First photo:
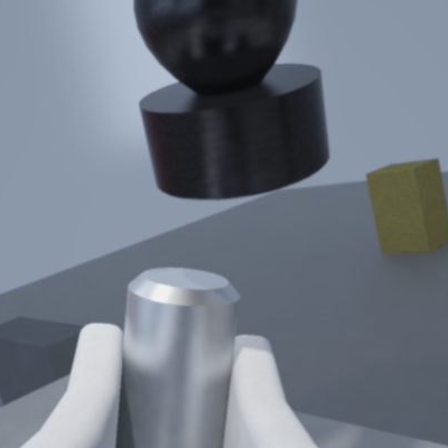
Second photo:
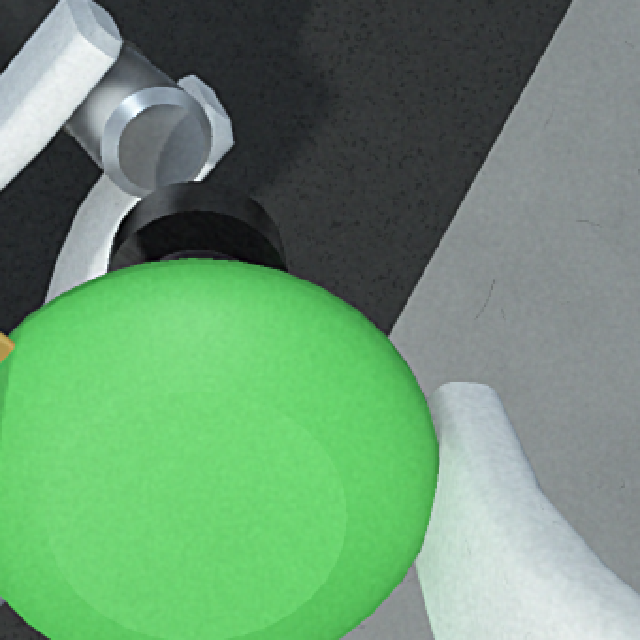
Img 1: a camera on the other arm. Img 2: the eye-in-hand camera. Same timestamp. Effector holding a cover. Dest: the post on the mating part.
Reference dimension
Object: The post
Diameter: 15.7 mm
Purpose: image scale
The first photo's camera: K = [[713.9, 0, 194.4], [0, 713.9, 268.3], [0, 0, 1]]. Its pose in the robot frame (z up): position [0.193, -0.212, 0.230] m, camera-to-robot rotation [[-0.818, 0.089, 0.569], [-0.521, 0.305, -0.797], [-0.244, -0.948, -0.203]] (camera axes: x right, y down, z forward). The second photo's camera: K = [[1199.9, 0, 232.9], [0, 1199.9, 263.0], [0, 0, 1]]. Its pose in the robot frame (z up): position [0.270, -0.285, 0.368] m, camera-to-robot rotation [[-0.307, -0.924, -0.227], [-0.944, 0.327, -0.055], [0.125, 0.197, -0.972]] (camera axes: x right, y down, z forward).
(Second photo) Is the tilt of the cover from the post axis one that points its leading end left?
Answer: No
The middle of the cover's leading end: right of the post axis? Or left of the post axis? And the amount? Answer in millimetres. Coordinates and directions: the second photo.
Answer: Left, 1.1 mm
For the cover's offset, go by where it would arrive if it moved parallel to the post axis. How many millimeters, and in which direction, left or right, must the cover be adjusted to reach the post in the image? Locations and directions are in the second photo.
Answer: 1.1 mm, right
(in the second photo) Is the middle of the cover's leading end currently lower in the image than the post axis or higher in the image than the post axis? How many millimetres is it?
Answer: Lower, 9.4 mm
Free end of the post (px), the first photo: (185, 278)
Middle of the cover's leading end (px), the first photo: (241, 168)
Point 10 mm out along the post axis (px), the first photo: (192, 207)
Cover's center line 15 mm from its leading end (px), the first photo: (222, 45)
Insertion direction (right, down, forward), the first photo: [-0.10, 0.97, 0.21]
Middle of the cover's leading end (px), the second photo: (197, 262)
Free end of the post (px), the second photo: (161, 148)
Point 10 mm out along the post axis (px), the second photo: (187, 173)
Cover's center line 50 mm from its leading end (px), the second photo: (197, 494)
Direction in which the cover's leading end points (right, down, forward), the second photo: [-0.03, -0.40, 0.92]
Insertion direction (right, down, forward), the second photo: [-0.37, -0.39, 0.84]
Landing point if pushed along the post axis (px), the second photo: (155, 214)
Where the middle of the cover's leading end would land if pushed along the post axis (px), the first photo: (227, 295)
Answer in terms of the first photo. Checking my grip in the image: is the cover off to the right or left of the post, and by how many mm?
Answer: Right, 5.9 mm
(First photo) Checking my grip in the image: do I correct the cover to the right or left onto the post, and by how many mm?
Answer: Left, 5.9 mm
